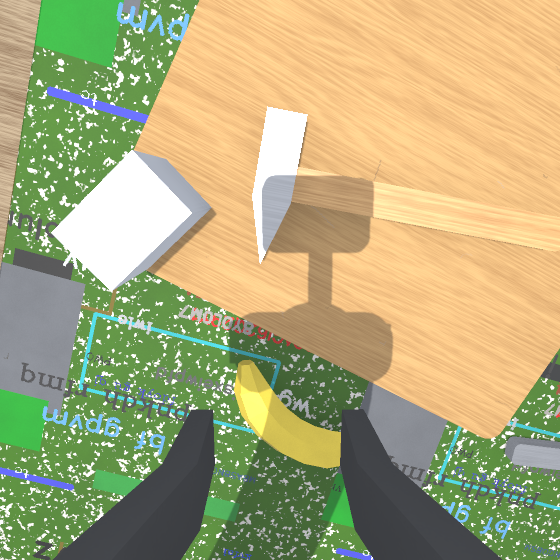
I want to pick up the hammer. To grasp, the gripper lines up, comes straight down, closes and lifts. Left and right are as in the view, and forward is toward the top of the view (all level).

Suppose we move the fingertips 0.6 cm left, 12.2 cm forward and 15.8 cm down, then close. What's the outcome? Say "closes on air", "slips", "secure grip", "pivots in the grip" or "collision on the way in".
collision on the way in

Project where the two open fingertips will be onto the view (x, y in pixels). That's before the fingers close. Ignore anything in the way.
[235, 117] and [300, 118]
